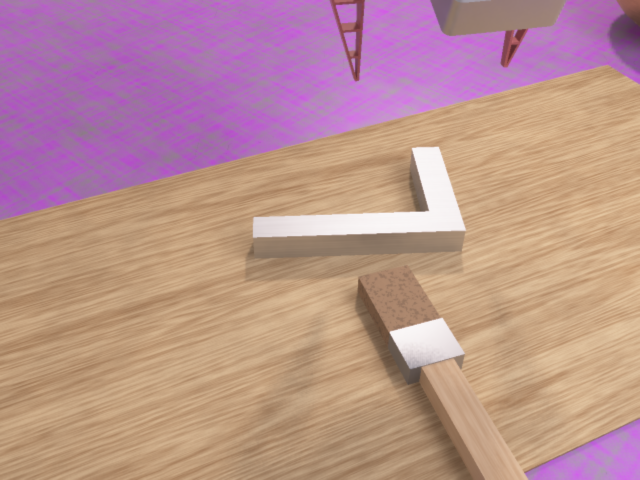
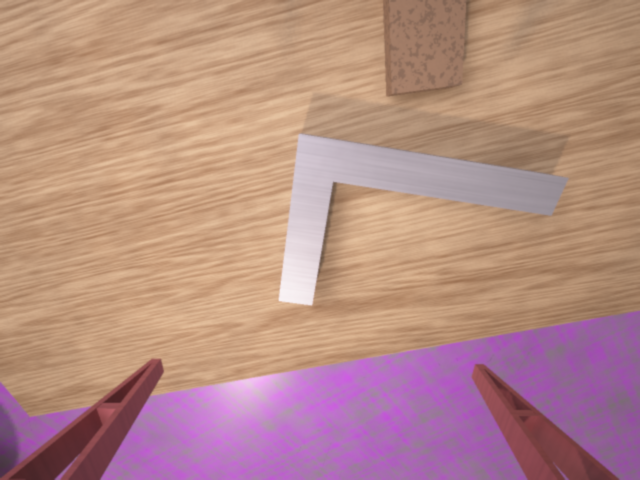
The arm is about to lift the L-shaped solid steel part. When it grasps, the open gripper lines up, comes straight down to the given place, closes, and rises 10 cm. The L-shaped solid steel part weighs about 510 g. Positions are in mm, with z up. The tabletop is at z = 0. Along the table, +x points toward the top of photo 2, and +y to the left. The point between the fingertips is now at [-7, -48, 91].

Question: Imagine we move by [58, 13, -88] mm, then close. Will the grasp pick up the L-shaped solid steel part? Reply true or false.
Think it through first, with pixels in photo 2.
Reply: Open fingertips: [204, 140] and [384, 143]
Their height above the table: 4 mm
Way in: a finger hits the L-shaped solid steel part at [389, 148].
Answer: false
